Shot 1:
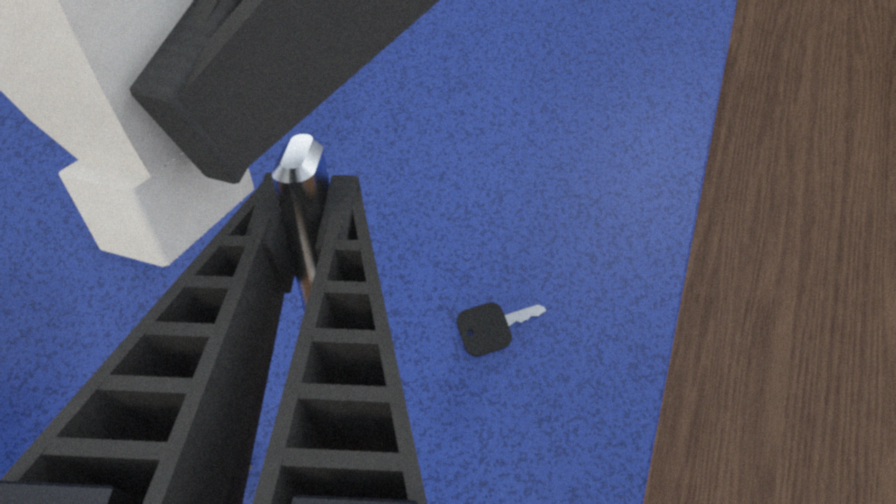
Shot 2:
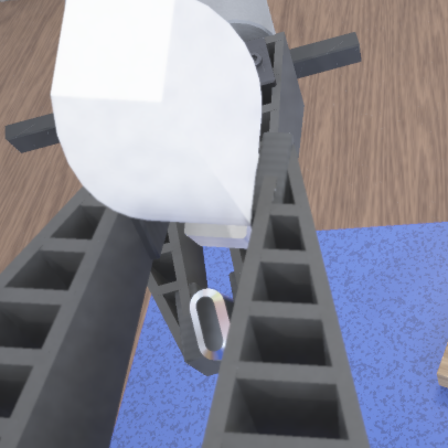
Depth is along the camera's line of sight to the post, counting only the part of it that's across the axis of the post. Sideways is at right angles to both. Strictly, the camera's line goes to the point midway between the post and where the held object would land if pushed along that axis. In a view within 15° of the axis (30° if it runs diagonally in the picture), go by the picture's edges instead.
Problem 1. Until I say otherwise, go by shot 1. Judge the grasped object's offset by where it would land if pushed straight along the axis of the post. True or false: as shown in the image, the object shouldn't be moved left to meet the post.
True

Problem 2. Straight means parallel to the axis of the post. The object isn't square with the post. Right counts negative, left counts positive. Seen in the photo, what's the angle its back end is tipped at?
2°

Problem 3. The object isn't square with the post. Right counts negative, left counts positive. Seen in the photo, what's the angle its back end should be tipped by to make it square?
-2°

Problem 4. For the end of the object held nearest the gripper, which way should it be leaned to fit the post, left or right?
right

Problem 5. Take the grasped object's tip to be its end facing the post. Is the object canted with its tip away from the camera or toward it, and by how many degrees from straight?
Tip toward the camera, 2°

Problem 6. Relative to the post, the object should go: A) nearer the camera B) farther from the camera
B

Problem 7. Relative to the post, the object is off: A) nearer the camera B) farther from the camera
A

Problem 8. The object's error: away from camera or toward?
Toward the camera.

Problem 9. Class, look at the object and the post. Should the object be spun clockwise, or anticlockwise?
anticlockwise

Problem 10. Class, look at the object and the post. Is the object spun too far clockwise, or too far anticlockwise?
clockwise
